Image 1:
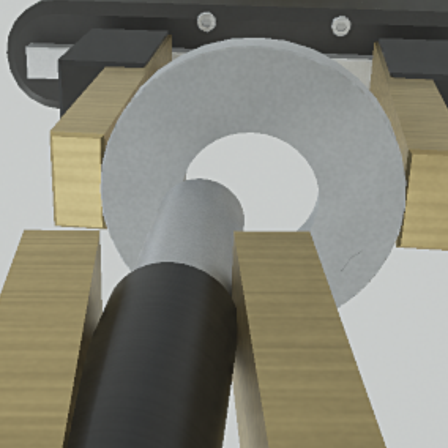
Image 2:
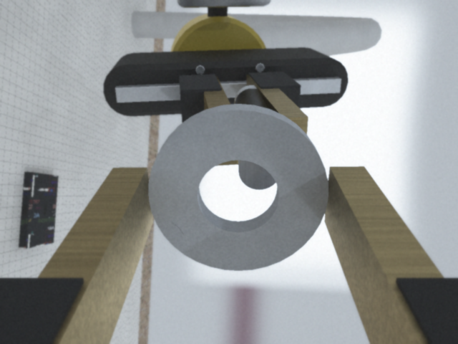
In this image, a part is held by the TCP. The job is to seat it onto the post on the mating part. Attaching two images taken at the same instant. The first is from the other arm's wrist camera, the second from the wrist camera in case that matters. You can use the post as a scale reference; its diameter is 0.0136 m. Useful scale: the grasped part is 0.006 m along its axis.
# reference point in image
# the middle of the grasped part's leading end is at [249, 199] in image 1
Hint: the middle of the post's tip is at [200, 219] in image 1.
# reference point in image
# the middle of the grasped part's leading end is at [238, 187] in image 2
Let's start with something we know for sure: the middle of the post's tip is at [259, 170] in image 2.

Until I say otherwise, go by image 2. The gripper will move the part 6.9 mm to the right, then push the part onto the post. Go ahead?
Yes. It's already straight, so go ahead.
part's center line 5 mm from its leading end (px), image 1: [251, 188]
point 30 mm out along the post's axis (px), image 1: [218, 157]
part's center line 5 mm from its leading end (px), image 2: [238, 195]
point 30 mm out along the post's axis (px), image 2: [265, 219]
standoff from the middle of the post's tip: 10.9 mm
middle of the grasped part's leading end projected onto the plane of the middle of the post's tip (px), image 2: [237, 172]
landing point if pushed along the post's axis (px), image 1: [245, 224]
